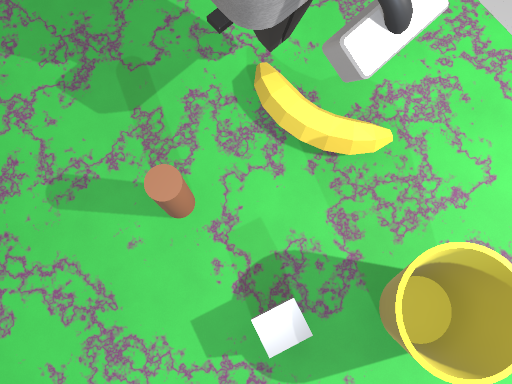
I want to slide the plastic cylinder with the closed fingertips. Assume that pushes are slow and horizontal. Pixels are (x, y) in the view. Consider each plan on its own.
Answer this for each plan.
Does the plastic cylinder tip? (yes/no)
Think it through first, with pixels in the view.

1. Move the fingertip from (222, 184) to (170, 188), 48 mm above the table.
Center of mass: (171, 193)
The push is 48 mm up, and the edge of the base is 12 mm past the center of mass.
Tipping takes table friction over about 0.2, and most tables have more.
Answer: yes

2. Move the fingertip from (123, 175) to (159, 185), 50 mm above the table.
Center of mass: (171, 193)
The push is 50 mm up, and the edge of the base is 12 mm past the center of mass.
Tipping takes table friction over about 0.2, and most tables have more.
Answer: yes
